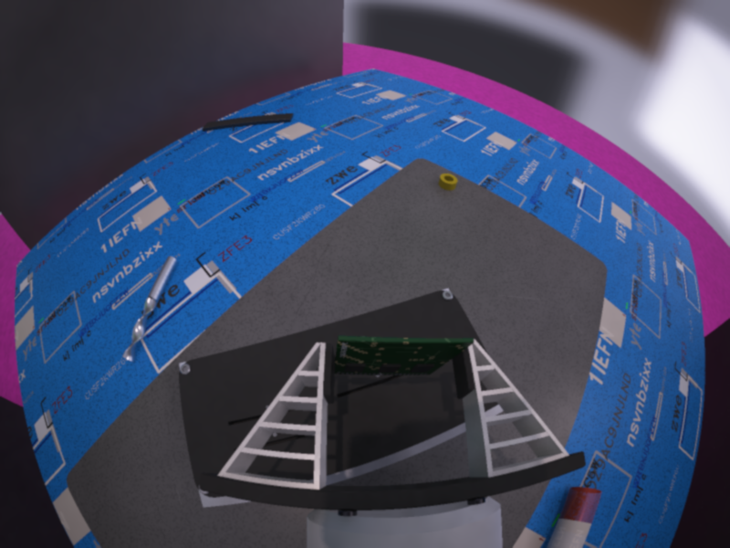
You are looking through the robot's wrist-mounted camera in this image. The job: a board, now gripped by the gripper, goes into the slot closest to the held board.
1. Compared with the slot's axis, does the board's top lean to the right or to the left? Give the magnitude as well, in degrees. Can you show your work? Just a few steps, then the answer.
Lower end at (382, 373)
30 mm back along its center line: (398, 355)
If it were straight, that would be at (390, 350)
The difference has a component of 8.4 px to the right
At about 2.74 px/mm, that's 8.4 / 2.74 = 3.1 mm
Its top leans asin(3.1 / 30) = 6° that way, so its lower end points to the left
Answer: 6° right
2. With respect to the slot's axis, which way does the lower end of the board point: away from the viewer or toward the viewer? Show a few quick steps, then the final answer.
If it were straight, the board would be seen about 18° from end-on
It's seen about 17° from end-on
Its top leans 18 - 17 = 1° toward the viewer, so its lower end points away from the viewer
Answer: Away
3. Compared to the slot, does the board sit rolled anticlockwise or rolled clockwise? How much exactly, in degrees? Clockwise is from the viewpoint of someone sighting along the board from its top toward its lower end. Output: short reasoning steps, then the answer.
Across its lower end, its midline runs from (334, 372) to (428, 373)
Matched to the slot, that would run from (336, 388) to (425, 358)
So it's rolled about 19° clockwise
Answer: 19° clockwise
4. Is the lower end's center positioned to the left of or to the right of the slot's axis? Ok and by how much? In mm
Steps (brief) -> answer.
Lower end at (382, 373), slot at (380, 382)
Gap along the axis ≈ 14.4 mm
Pushed straight in, it lands at (380, 381)
Its miss has a component of 0.2 px to the left
Scale that way ≈ 1.99 px/mm
Offset = 0.2 / 1.99 = 0.1 mm
Answer: 0.1 mm left
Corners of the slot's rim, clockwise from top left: (336, 394), (419, 365), (421, 369), (337, 397)
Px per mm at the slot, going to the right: 2.0
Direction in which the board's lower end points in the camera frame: [-0.13, 0.53, 0.84]
